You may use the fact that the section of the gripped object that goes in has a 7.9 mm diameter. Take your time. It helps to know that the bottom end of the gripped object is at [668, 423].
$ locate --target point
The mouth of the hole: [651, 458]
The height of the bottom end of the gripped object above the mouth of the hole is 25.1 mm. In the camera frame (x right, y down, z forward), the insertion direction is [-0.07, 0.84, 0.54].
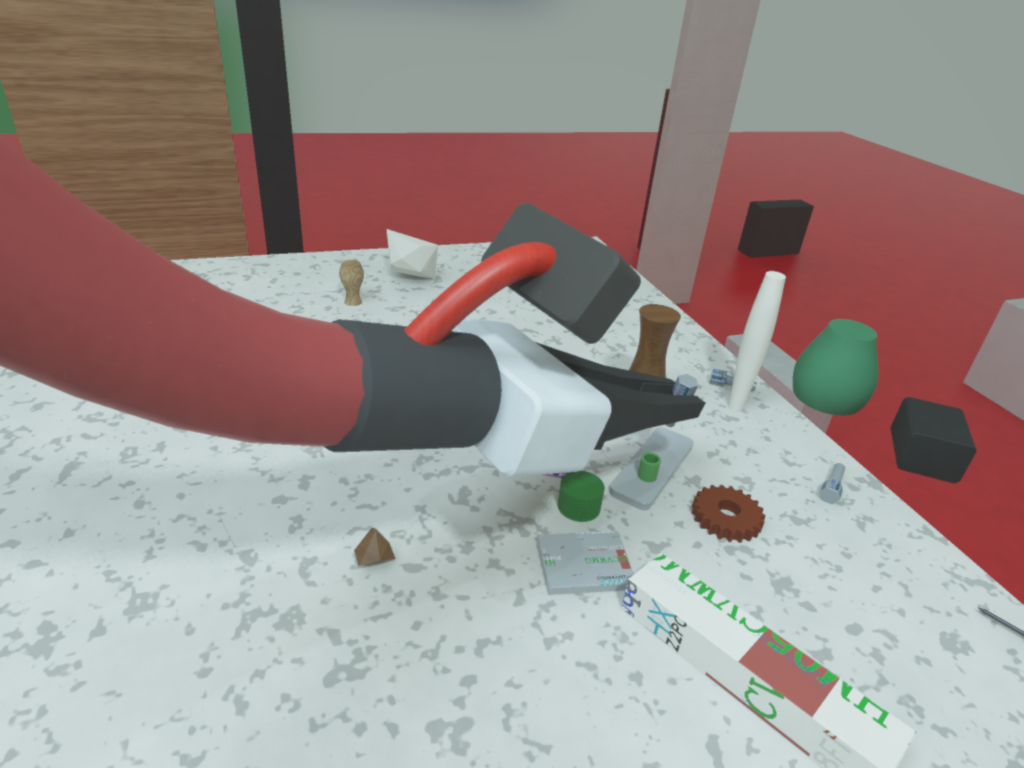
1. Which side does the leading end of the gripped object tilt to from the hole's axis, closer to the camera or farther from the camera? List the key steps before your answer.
If it were straight, the gripped object would be seen about 56° from end-on
It's seen about 51° from end-on
Its top leans 56 - 51 = 5° closer to the camera, so its leading end points farther from the camera
Answer: farther

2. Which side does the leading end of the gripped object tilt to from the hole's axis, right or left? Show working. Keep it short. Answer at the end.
Leading end at [668, 423]
30 mm back along its center line: [684, 388]
If it were straight, that would be at [678, 384]
The difference has a component of 6.9 px right
At about 1.65 px/mm, that's 6.9 / 1.65 = 4.2 mm
Its top leans asin(4.2 / 30) = 8° that way, so its leading end points left
Answer: left

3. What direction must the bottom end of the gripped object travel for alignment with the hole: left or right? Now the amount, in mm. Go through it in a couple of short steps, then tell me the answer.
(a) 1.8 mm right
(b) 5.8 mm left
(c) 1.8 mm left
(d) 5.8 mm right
Leading end at [668, 423], hole at [651, 458]
Gap along the axis ≈ 25.1 mm
Pushed straight in, it lands at [661, 453]
Its miss has a component of 8.9 px right
Scale that way ≈ 1.54 px/mm
Offset = 8.9 / 1.54 = 5.8 mm
Answer: b

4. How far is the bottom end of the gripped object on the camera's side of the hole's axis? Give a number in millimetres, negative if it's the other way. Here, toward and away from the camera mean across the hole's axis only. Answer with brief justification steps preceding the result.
Leading end at [668, 423], hole at [651, 458]
Gap along the axis ≈ 25.1 mm
Pushed straight in, it lands at [661, 453]
Its miss has a component of 7.5 px farther from the camera
Scale that way ≈ 0.9 px/mm
Offset = 7.5 / 0.9 = 8.3 mm
Answer: -8.3

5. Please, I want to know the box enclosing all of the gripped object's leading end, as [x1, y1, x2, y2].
[663, 418, 674, 427]

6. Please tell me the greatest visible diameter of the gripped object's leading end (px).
12 px

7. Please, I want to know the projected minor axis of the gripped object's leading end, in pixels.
8 px

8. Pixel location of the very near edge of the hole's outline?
[650, 462]

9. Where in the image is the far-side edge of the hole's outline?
[652, 454]

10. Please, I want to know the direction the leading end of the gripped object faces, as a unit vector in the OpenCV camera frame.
[-0.18, 0.75, 0.64]

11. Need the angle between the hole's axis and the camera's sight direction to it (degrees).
53 degrees
